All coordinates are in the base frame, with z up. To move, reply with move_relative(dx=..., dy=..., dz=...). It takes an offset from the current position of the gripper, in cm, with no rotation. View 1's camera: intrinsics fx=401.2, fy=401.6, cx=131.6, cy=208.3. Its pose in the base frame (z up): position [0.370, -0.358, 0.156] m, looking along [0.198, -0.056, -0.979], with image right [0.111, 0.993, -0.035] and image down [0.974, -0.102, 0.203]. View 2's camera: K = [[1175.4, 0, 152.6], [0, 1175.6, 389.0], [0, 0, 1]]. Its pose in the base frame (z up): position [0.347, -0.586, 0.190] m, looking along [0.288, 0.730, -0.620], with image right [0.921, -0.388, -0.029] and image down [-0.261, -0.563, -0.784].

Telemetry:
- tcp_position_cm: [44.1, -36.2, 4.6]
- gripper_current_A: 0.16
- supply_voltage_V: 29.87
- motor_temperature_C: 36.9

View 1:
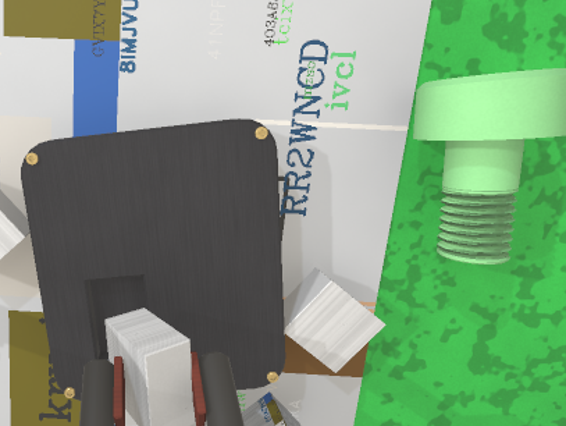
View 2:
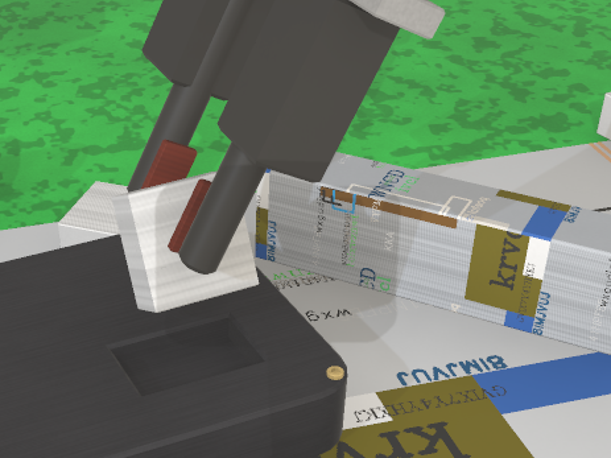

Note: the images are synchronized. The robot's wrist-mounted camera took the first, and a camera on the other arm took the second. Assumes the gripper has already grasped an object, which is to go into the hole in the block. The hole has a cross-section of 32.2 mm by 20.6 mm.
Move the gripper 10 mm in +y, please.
move_relative(dx=0.0, dy=1.0, dz=0.0)
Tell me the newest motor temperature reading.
36.9 C
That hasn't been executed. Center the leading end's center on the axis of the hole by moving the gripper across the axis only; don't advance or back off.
move_relative(dx=-0.4, dy=-0.3, dz=0.0)
